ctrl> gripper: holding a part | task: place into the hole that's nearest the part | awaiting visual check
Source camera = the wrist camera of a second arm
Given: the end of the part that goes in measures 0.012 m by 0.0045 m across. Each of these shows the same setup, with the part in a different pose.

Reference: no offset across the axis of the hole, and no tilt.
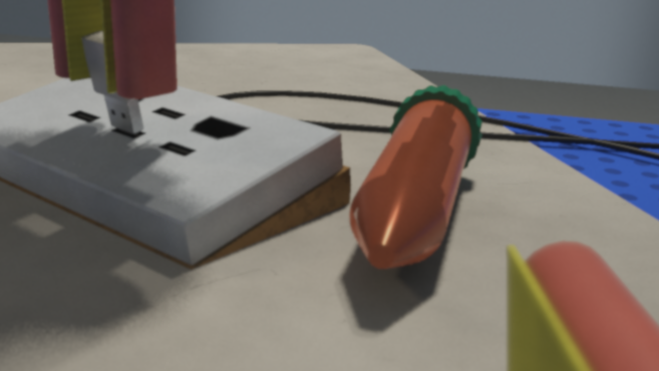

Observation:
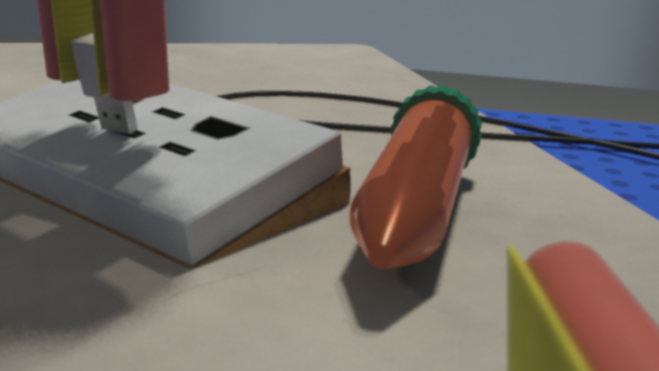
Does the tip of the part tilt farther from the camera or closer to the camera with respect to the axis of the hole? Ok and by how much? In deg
0°
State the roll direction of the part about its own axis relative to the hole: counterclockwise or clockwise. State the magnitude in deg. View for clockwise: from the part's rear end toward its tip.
Counterclockwise, 13°
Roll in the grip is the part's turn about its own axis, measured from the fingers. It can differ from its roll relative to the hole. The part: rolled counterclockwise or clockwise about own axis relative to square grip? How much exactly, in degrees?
Counterclockwise, 13°
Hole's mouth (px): (128, 131)
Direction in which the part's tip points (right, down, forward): [0.05, 0.83, 0.55]

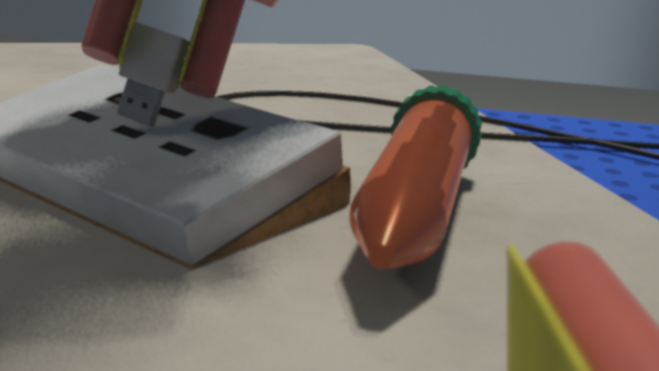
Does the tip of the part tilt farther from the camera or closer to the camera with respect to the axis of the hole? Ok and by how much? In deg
Closer, 18°
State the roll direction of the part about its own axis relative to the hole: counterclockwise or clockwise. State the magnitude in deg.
Counterclockwise, 23°
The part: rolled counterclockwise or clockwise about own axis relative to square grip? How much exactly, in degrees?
Clockwise, 24°
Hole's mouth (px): (128, 131)
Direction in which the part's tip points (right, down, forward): [-0.33, 0.93, 0.13]
